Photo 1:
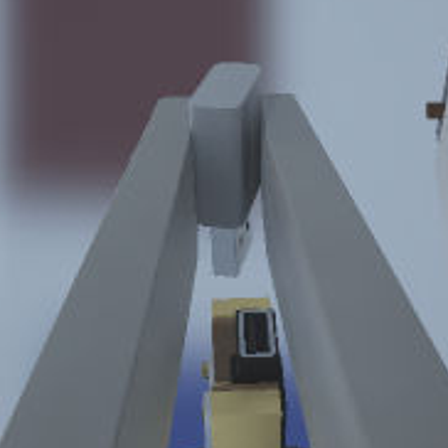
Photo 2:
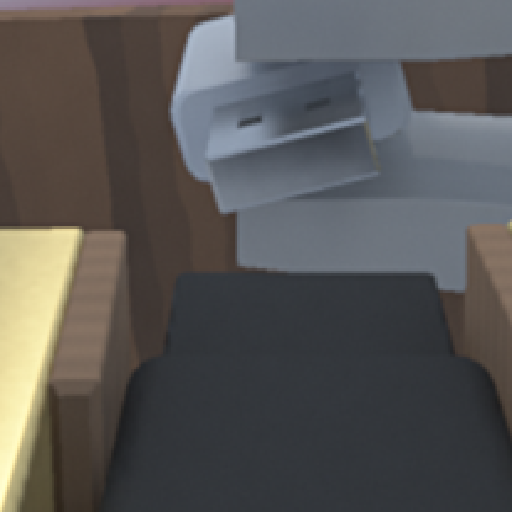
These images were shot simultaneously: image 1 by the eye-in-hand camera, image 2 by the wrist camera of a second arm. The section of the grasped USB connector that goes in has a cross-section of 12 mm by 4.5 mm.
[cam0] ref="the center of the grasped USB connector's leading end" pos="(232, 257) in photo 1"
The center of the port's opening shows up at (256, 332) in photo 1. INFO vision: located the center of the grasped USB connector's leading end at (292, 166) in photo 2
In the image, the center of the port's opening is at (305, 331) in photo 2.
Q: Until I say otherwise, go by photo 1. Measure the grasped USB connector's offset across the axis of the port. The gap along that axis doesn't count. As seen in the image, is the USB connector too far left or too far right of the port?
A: Too far left

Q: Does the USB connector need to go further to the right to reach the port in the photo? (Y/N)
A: Y

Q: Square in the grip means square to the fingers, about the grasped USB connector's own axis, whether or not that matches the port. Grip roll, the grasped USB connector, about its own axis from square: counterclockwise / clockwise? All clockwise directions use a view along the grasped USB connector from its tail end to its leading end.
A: clockwise
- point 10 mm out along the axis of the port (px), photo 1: (256, 291)
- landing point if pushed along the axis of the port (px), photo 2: (295, 268)
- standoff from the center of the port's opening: 0.0174 m
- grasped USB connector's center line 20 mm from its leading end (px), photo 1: (229, 159)
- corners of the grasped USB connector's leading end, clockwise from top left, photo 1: (228, 238), (252, 241), (237, 278), (212, 275)
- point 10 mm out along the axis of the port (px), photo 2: (302, 261)

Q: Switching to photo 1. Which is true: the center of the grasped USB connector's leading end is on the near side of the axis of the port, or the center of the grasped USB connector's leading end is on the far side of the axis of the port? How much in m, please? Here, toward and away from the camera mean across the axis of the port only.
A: 0.0005 m to the far side
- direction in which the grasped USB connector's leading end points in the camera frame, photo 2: [-0.03, 0.19, -0.98]
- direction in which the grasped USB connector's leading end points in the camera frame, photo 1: [0.04, 0.90, 0.43]
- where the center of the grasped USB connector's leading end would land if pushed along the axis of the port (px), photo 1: (235, 331)
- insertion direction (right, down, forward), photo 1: [0.03, 0.90, 0.43]

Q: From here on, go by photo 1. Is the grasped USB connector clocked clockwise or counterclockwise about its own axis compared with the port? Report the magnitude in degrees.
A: 14.8° clockwise

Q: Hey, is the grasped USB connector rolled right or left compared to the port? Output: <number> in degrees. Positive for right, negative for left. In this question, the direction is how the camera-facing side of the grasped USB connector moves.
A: -14.8
